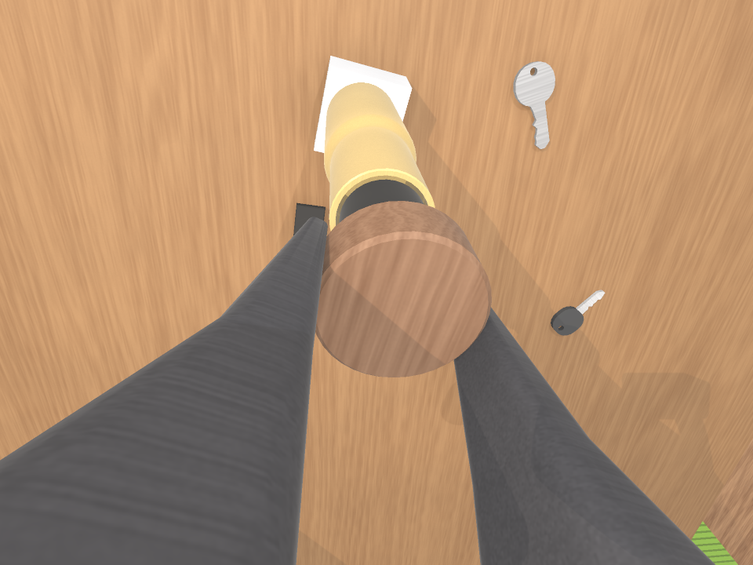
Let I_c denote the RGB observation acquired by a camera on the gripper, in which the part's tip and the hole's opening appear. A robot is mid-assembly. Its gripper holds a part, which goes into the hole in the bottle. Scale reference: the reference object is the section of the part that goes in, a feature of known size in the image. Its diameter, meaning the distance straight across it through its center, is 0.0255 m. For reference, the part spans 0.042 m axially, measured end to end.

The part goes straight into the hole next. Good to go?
Yes. It's lined up and straight, so push it straight in.
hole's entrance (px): (383, 221)
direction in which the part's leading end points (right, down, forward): [-0.08, -0.55, 0.83]
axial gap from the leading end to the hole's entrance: 0 mm
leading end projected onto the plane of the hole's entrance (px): (383, 221)
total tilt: 0.1°
